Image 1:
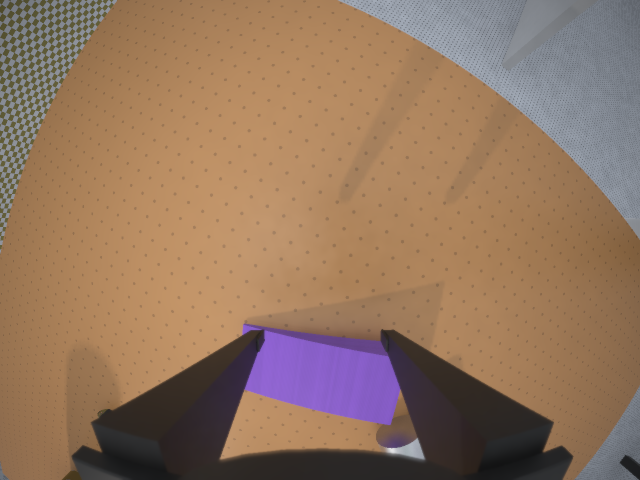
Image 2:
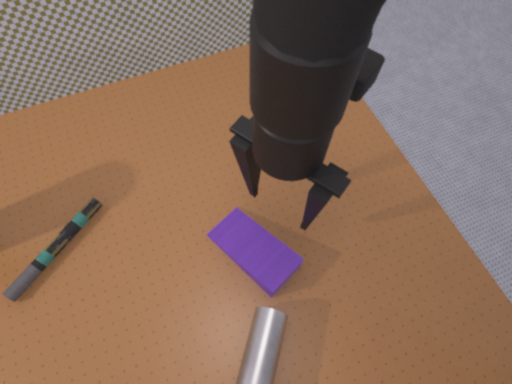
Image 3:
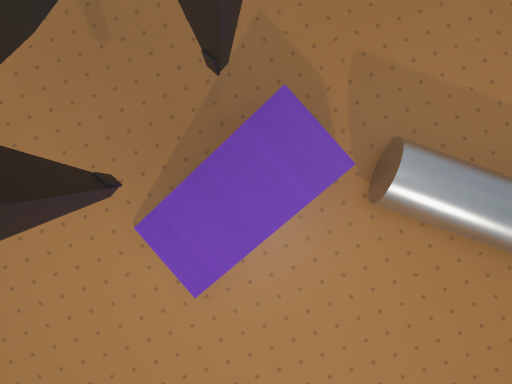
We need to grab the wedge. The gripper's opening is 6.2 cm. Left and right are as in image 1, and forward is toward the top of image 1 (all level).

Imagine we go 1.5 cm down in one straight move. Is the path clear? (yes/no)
yes
